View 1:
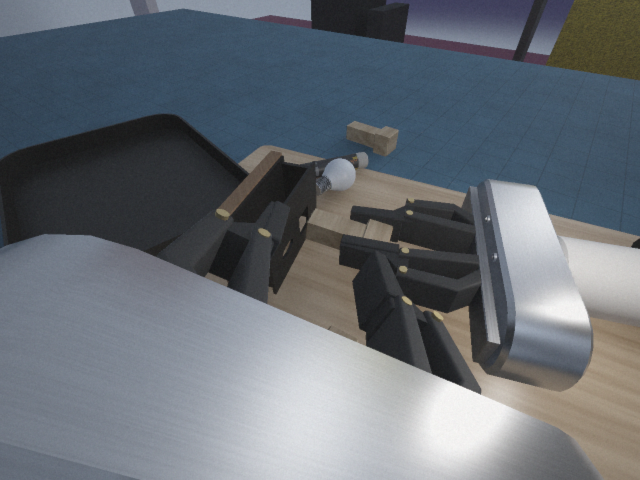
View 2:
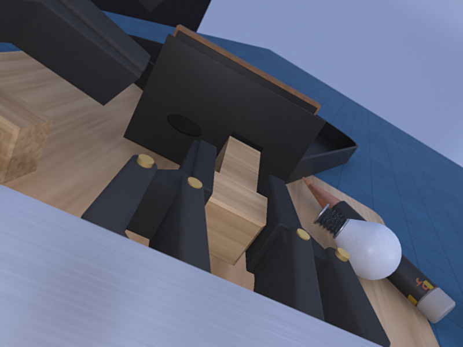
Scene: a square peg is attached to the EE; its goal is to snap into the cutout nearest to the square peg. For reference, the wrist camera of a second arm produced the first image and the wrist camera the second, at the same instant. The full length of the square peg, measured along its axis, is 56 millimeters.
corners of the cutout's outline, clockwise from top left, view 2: (232, 131), (263, 147), (246, 175), (216, 160)
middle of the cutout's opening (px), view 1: (304, 220)
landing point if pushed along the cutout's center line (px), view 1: (303, 221)
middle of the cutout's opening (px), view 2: (239, 154)
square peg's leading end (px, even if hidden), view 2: (237, 156)
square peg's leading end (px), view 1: (309, 223)
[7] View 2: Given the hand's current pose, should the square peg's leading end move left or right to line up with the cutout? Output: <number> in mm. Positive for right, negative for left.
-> 1.1
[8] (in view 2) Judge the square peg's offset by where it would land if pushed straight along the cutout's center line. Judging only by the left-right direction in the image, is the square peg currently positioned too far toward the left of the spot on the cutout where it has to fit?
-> Yes
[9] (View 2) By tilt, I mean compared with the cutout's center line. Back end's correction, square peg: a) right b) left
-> a
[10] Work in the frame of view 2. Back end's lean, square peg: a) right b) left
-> b
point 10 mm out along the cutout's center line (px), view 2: (239, 162)
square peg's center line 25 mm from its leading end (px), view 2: (231, 184)
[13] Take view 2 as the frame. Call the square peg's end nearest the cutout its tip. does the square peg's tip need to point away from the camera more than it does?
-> yes
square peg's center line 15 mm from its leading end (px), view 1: (329, 229)
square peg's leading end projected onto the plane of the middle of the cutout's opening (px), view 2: (237, 152)
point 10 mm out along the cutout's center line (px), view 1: (317, 223)
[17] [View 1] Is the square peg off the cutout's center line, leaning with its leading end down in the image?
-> no
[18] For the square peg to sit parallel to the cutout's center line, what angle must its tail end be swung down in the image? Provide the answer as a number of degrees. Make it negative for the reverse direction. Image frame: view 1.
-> -6
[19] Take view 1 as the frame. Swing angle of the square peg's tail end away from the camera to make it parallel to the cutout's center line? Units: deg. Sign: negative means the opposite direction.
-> -5
